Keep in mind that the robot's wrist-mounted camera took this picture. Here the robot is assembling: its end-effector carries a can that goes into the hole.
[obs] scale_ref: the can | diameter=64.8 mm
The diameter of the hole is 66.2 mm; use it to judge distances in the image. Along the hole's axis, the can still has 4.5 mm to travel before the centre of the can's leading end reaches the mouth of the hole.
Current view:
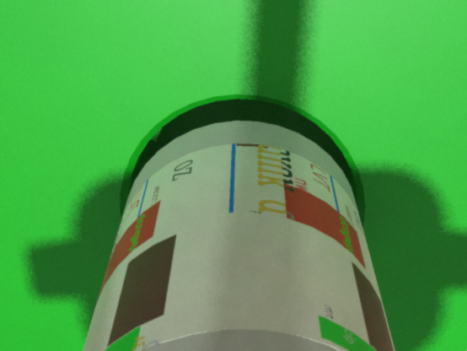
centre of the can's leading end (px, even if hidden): (242,223)
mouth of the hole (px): (242,210)
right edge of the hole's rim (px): (356,224)
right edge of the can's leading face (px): (347,233)
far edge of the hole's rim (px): (229,307)
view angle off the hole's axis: 27.8°
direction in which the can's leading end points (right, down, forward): [-0.05, -0.37, 0.93]
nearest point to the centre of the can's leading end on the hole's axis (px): (241,217)
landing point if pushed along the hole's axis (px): (243,215)
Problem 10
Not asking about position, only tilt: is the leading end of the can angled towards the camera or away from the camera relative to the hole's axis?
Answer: towards
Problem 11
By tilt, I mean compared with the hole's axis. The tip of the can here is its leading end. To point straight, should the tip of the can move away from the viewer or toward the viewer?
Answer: away
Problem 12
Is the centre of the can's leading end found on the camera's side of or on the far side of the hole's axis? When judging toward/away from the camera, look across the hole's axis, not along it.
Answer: far side
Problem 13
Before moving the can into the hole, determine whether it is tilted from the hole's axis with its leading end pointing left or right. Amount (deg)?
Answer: 3.6° left
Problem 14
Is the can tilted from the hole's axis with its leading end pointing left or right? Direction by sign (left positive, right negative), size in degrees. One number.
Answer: 3.6
